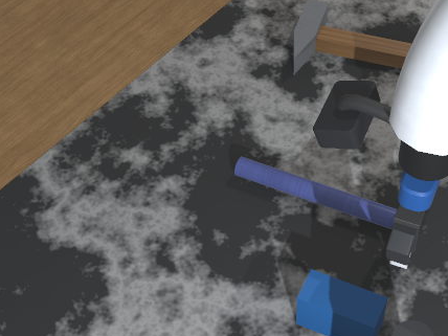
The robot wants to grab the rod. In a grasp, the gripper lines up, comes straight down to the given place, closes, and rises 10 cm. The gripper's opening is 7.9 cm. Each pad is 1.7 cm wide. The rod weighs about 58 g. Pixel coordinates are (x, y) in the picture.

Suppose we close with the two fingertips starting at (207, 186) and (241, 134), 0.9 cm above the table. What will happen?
The fingers miss it, and close on air.
